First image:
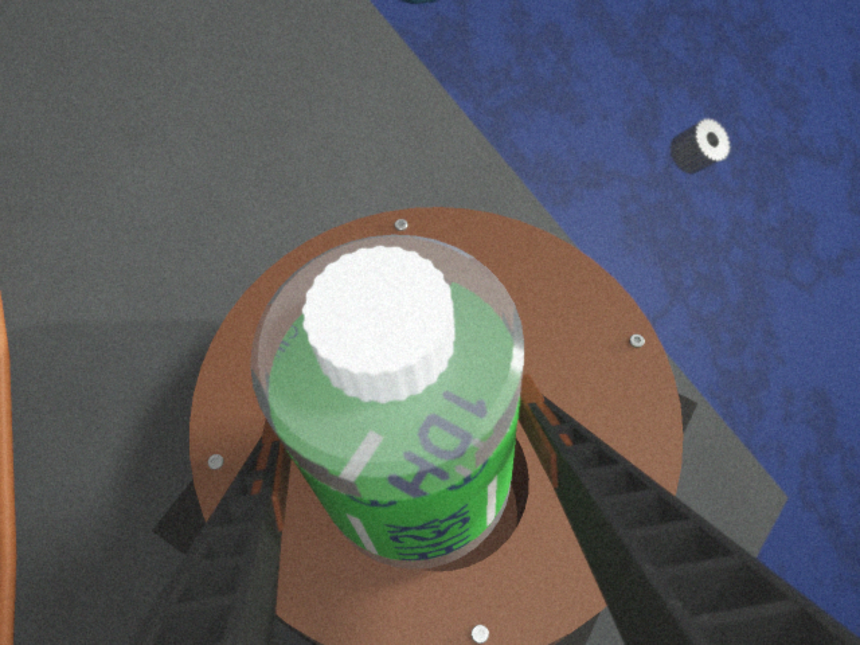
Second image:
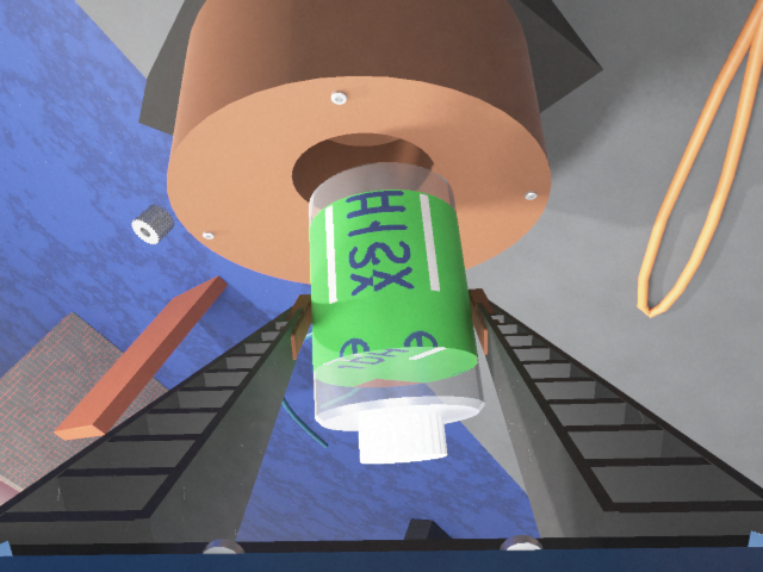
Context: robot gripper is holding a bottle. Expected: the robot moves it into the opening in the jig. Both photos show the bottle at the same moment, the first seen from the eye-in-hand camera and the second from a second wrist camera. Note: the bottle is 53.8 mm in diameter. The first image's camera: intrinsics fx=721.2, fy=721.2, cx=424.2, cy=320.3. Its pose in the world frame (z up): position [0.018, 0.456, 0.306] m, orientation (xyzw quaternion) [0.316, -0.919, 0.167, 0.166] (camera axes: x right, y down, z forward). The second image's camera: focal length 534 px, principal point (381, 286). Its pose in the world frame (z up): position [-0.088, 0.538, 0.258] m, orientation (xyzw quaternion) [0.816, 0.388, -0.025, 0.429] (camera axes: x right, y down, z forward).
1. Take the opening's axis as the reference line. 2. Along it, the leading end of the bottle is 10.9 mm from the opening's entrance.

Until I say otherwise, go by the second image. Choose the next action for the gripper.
Swing the bottle's back end 3° to the left, pivoting on its leading end. Shift the bottle 6.1 mm to the left and 2.0 mm further from the camera. Then guide it straight in.
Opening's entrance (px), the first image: (437, 476)
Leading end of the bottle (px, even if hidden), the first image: (417, 474)
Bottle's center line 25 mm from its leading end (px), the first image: (409, 442)
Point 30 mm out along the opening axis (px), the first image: (437, 442)
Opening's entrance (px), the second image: (364, 180)
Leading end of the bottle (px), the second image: (381, 201)
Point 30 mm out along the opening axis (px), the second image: (365, 249)
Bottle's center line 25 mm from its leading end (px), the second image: (386, 262)
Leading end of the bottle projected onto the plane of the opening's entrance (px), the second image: (380, 177)
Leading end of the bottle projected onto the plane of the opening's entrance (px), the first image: (418, 485)
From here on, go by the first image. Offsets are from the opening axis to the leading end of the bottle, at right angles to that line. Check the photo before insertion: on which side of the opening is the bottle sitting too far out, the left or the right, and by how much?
The left, 6.0 mm
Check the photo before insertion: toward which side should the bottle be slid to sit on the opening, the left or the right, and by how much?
The right, 6.0 mm
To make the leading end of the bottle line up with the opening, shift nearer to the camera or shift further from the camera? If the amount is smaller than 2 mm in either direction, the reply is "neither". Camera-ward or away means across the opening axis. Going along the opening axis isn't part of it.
Further
